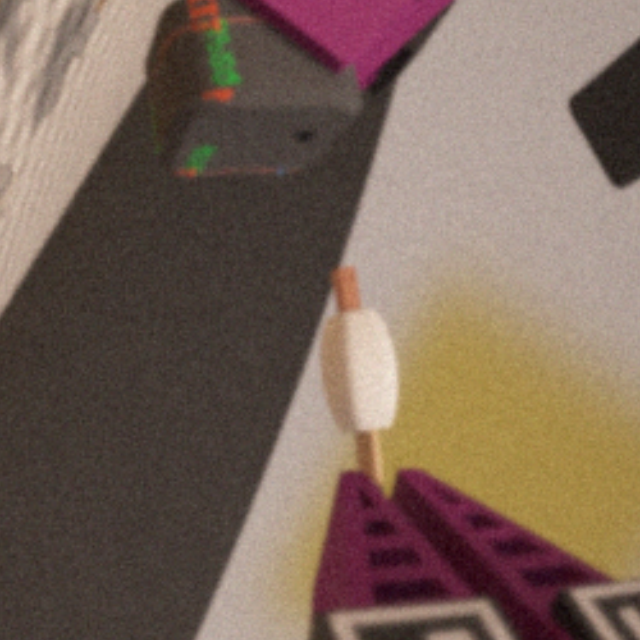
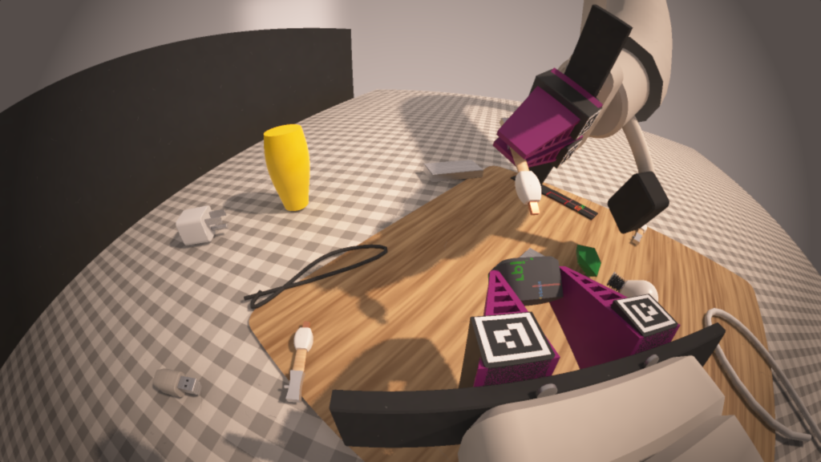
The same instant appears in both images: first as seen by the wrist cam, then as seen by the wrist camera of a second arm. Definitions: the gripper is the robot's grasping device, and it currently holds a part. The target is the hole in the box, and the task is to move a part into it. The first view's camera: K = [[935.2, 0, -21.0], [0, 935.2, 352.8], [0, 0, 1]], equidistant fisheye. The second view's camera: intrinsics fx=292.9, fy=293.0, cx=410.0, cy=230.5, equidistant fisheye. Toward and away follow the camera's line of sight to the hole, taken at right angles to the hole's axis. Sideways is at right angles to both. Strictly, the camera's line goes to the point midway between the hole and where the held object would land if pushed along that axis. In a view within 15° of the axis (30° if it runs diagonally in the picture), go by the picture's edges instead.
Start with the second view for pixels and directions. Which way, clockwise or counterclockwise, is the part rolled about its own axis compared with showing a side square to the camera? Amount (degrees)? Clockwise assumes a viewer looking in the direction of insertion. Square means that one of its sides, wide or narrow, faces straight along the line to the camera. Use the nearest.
Unclear from this view: somewhere between 2° clockwise and 55° counterclockwise. A closer look or another angle would help.
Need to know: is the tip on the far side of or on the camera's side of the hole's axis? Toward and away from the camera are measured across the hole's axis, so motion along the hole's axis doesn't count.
far side
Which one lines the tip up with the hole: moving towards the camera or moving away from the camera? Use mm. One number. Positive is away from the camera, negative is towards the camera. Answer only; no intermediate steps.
-3
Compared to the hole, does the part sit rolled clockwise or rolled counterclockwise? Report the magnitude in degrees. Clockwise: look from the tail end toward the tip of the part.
Hard to tell from this view: probably between 12° clockwise and 20° counterclockwise. I'd look again from closer, or from another side.
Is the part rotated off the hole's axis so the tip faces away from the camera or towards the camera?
away
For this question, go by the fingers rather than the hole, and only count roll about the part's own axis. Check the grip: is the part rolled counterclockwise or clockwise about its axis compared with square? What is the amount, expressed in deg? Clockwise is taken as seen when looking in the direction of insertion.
Unclear from this view: somewhere between 16° clockwise and 16° counterclockwise. I'd look again from closer, or from another side.
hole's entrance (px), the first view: (302, 138)
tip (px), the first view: (342, 269)
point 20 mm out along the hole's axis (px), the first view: (328, 284)
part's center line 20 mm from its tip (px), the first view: (365, 434)
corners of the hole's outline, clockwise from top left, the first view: (298, 132), (316, 131), (306, 144), (289, 144)
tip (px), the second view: (535, 214)
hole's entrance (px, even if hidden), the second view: (530, 260)
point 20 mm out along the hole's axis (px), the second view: (522, 213)
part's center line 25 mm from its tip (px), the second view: (520, 163)
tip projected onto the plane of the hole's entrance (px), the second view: (543, 259)
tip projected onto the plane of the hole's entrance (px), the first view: (315, 120)
